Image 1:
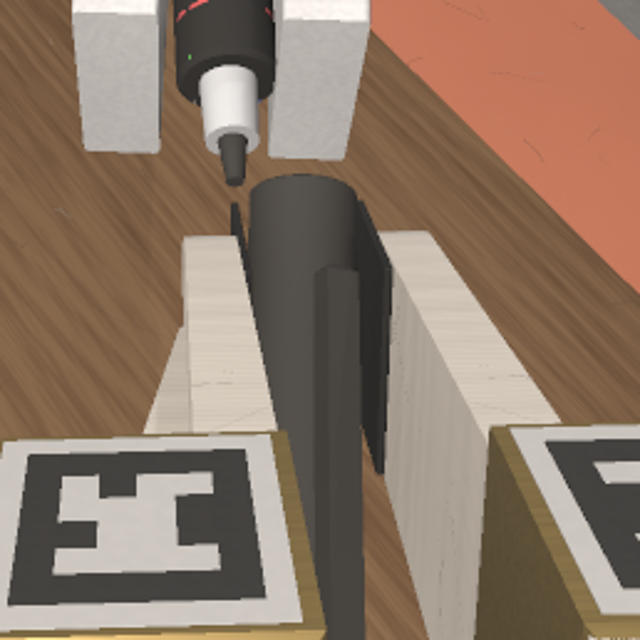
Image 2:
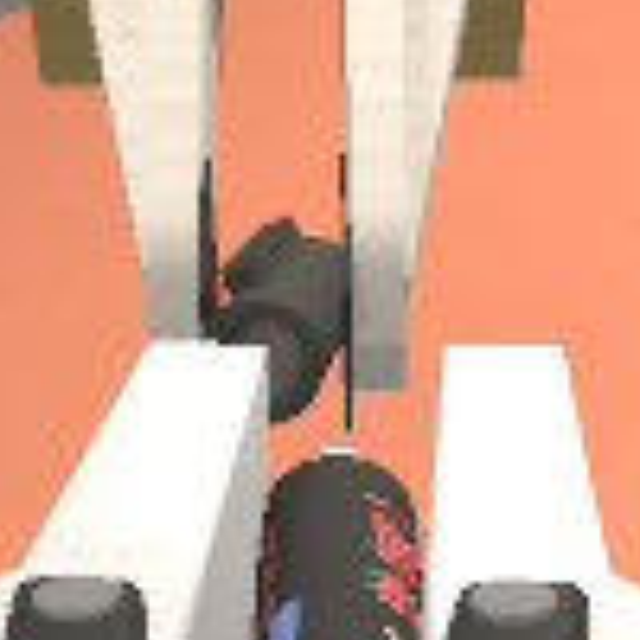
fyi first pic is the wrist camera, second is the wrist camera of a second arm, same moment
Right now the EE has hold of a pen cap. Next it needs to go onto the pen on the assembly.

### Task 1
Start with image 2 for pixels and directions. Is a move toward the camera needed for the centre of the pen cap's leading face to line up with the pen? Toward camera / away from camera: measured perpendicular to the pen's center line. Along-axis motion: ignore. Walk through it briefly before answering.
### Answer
Image 2: leading end at (259, 363), pen at (337, 458)
Image 1: leading end at (302, 193), pen at (235, 181)
Let g be the gap along the axis, d the offset away from image 2's camera, and s the offset to the right in image 2
s ≈ -6.1 mm
In image 2 it looks 7.4 mm out along the axis: 0.37 g - 0.93 d - 0.04 s = 7.4
In image 1 it looks 1.5 mm out along the axis: 0.84 g + 0.55 d - 0.02 s = 1.5
Solving: g = 5.3 mm, d = -5.6 mm
Final answer: No

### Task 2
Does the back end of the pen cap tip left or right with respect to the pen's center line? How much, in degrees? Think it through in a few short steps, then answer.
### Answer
Leading end at (259, 363)
30 mm back along its center line: (294, 310)
If it were straight, that would be at (267, 248)
The difference has a component of 28.3 px right
At about 11.33 px/mm, that's 28.3 / 11.33 = 2.5 mm
Its back end leans asin(2.5 / 30) = 5° that way, so its leading end points left
Final answer: Right, 5°

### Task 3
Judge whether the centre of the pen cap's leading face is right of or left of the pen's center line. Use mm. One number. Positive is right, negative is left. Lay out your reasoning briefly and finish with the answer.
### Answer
Leading end at (259, 363), pen at (337, 458)
Gap along the axis ≈ 5.3 mm
Pushed straight on, it lands at (257, 387)
Its miss has a component of 80.7 px left
Scale that way ≈ 13.32 px/mm
Offset = 80.7 / 13.32 = 6.1 mm
Final answer: -6.1

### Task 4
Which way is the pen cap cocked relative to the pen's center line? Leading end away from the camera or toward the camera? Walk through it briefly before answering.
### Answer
Leading end at (259, 363)
30 mm back along its center line: (294, 310)
If it were straight, that would be at (267, 248)
The difference has a component of 59.2 px away from the camera
At about 10.77 px/mm, that's 59.2 / 10.77 = 5.5 mm
Its back end leans asin(5.5 / 30) = 11° that way, so its leading end points toward the camera
Final answer: Toward
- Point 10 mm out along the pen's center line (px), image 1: (241, 269)
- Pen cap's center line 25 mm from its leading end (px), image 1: (302, 463)
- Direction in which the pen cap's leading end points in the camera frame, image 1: [0.05, -0.90, 0.44]
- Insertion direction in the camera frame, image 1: [-0.02, -0.80, 0.60]
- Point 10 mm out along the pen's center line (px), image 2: (336, 411)
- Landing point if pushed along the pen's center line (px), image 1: (297, 147)

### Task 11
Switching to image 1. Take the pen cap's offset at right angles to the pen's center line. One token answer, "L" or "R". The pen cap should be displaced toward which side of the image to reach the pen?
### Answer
L

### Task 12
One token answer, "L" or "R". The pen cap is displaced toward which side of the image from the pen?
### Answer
R

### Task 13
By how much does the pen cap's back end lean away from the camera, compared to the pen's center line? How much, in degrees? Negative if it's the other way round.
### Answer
10

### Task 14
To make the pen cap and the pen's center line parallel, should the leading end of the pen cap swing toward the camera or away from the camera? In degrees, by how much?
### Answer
Away, 10°
